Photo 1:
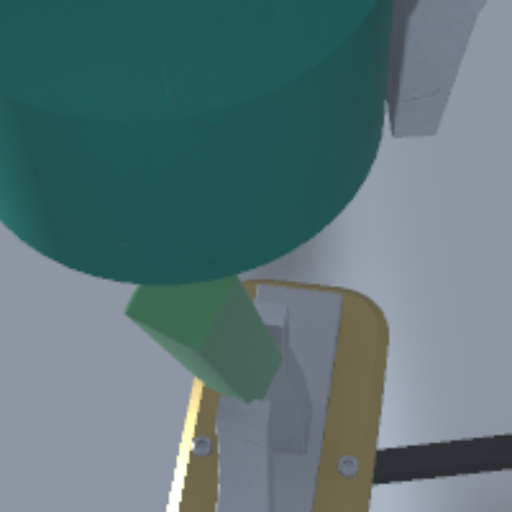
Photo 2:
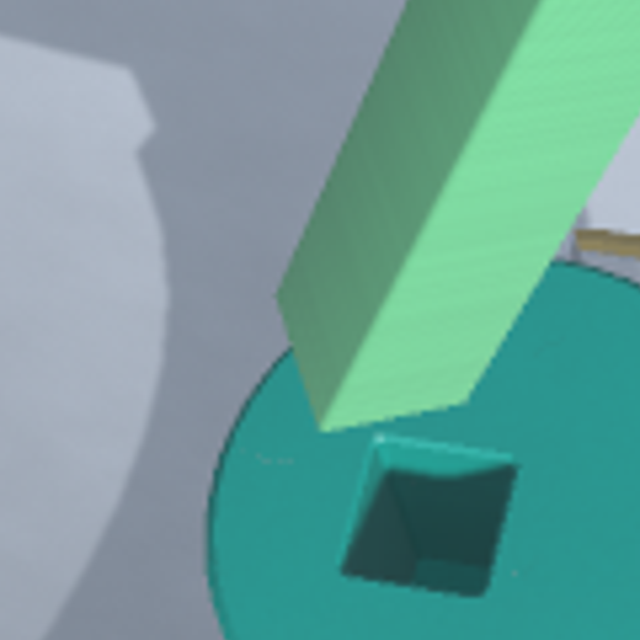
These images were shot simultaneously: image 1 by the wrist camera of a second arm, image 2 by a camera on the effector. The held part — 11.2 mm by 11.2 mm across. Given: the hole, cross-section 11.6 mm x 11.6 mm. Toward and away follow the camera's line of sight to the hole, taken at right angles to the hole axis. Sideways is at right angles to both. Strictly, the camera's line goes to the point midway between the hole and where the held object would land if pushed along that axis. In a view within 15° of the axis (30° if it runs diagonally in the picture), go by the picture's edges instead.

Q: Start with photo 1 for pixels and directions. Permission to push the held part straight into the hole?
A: Not yet. Swing the held part's tail end 6.8° left and 20.9° to the near side, pivoting on its tip. Turn it 32.2° clockwise, as seen from its tail end. Then push it straight in.

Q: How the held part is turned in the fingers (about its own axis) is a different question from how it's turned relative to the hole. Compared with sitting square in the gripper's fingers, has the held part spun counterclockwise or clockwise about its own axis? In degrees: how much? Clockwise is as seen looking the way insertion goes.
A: 19.8° counterclockwise

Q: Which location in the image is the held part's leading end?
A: (180, 293)

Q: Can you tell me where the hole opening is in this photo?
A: (160, 149)

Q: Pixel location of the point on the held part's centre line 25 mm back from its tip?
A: (205, 323)

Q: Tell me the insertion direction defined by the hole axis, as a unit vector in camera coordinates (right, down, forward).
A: [-0.08, -0.52, -0.85]

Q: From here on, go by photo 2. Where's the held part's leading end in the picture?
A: (369, 349)

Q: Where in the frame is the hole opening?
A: (427, 514)

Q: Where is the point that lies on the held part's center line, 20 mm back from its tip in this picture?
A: (440, 215)

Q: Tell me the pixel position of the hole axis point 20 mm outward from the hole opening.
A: (390, 407)

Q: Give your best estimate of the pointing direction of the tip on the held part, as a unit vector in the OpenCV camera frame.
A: [-0.34, 0.49, 0.80]

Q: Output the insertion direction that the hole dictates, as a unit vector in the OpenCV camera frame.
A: [0.04, 0.50, 0.86]

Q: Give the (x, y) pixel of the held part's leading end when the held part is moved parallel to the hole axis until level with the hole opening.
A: (427, 516)

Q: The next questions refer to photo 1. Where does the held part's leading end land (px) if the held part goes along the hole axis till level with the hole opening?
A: (159, 150)

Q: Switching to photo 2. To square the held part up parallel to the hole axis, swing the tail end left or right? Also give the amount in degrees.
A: 20.8° left

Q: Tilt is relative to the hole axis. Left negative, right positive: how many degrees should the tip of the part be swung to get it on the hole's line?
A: 20.8°
